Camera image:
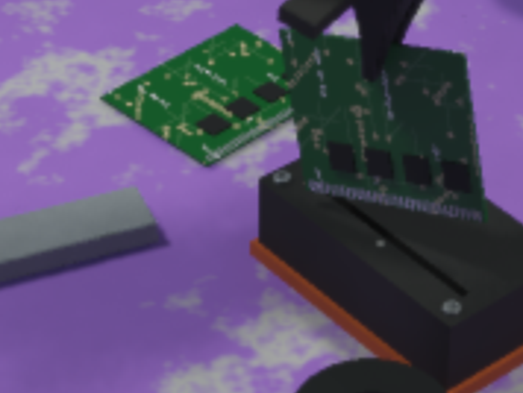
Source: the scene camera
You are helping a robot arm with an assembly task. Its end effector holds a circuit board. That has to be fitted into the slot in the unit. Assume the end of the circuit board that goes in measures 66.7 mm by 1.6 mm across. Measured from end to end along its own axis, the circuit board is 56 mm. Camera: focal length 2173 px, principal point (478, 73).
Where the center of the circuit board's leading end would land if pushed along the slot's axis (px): (393, 238)
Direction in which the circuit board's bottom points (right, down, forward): [0.12, 0.90, 0.41]
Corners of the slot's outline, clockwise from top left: (317, 187), (325, 183), (470, 292), (462, 297)
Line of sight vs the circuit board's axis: 63°

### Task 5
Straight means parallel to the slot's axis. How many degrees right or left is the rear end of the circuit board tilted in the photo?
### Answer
10° left.
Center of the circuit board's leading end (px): (395, 205)

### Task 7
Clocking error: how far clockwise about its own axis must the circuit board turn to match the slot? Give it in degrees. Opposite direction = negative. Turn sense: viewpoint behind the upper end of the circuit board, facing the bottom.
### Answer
16

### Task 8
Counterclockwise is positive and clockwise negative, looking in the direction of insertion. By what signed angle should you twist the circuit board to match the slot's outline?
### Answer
-16°
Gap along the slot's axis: 13.2 mm

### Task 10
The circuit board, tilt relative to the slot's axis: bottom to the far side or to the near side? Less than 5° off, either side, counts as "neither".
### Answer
Near side

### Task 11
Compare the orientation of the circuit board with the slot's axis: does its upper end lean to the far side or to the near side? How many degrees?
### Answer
Far side, 11°
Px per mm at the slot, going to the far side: 2.1
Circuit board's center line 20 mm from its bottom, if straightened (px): (397, 154)
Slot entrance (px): (391, 238)
